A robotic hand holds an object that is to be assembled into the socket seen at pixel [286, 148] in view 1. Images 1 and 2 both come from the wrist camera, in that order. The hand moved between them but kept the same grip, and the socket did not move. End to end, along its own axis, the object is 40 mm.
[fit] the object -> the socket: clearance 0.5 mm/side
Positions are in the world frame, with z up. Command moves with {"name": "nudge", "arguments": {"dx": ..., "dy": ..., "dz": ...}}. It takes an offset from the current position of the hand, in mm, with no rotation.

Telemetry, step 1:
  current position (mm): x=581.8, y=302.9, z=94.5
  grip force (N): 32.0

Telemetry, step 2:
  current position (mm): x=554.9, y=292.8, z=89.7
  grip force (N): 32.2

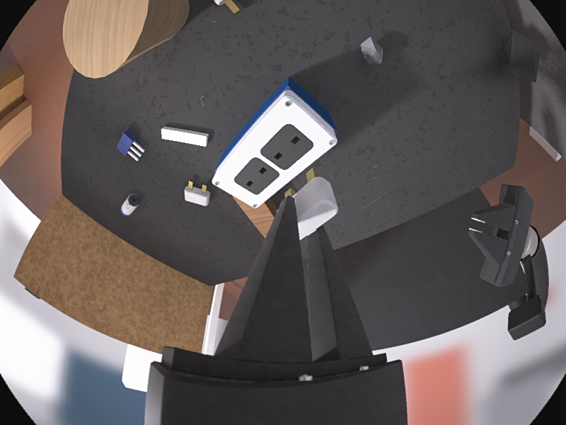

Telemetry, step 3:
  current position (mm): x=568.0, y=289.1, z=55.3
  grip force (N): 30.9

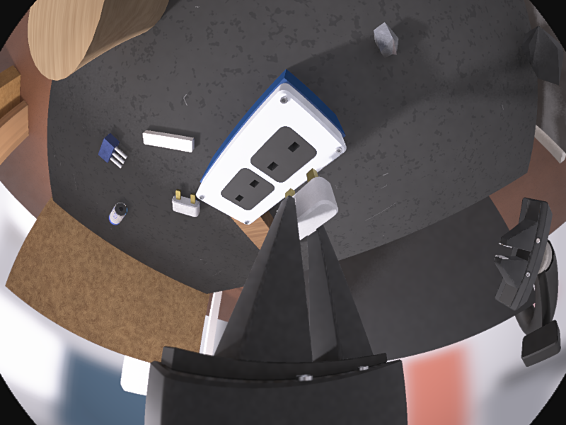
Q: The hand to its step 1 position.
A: {"name": "nudge", "arguments": {"dx": 13.8, "dy": 13.8, "dz": 39.2}}
